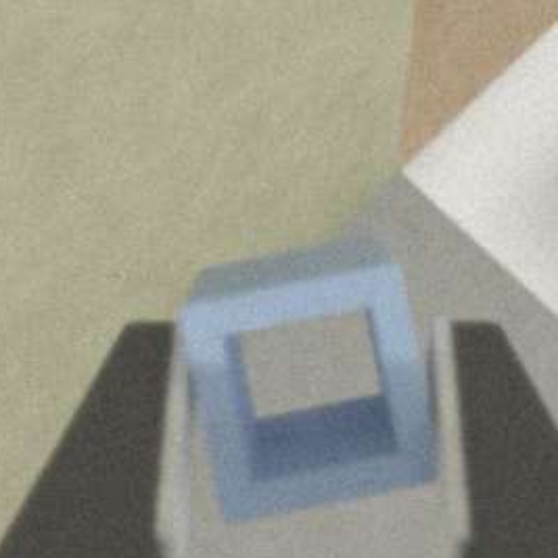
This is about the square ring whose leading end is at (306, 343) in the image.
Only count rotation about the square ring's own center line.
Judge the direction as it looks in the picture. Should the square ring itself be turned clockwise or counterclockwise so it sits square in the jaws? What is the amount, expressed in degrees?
clockwise, 11°
